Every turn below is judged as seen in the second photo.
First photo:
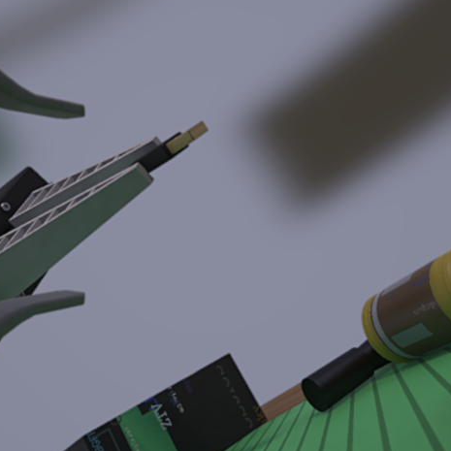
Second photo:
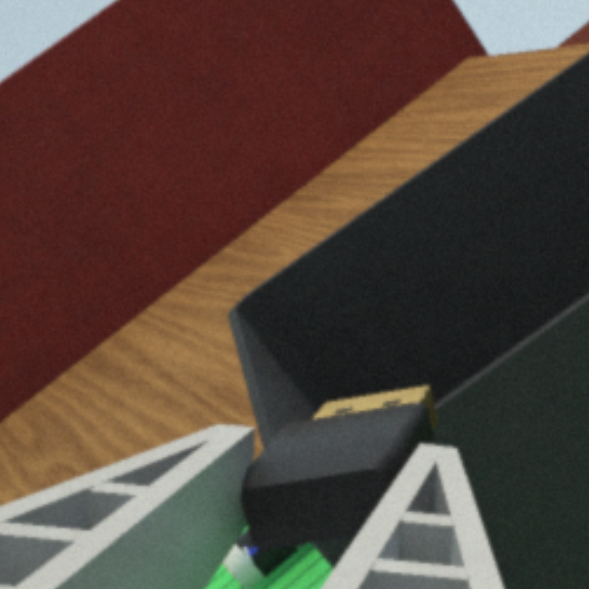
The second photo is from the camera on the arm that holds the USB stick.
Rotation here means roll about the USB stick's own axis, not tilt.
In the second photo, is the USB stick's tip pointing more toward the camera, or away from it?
Away
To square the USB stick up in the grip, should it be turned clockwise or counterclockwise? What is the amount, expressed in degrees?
16 degrees clockwise
